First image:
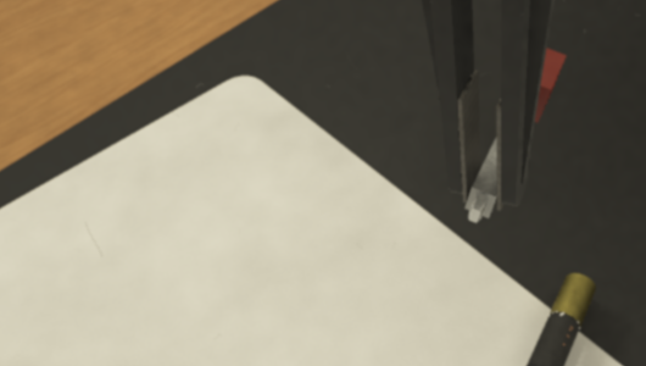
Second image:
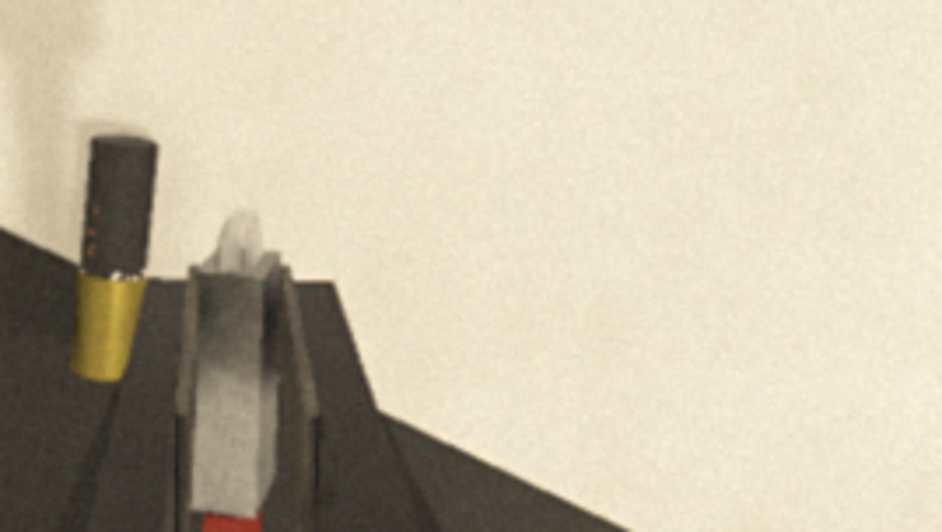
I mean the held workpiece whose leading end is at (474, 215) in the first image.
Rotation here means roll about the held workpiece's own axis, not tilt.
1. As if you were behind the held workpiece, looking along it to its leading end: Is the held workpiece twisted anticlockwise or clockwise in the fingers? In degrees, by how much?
14° anticlockwise
